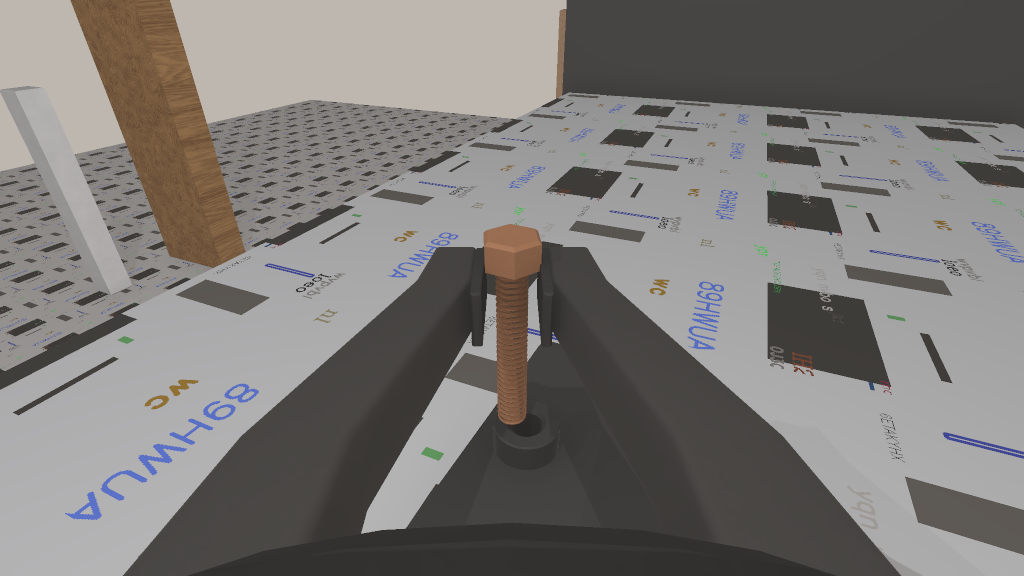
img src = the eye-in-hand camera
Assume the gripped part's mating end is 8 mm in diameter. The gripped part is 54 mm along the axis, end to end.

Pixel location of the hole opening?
(526, 422)

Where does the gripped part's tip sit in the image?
(512, 415)

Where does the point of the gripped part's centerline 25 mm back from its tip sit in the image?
(512, 341)

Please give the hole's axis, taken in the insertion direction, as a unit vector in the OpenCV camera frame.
[0.00, 0.86, 0.51]

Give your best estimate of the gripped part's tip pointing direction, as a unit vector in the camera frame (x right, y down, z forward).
[0.00, 0.86, 0.51]

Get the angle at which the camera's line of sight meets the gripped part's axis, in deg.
45

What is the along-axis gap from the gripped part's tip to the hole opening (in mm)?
2.4

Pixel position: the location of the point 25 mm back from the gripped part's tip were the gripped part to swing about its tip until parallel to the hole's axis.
(512, 341)

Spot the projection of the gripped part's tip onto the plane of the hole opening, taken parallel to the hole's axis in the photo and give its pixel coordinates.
(512, 421)

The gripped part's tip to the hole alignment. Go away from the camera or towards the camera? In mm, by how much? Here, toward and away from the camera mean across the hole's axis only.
0.2 mm towards

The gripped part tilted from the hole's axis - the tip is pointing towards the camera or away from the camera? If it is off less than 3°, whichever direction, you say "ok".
ok
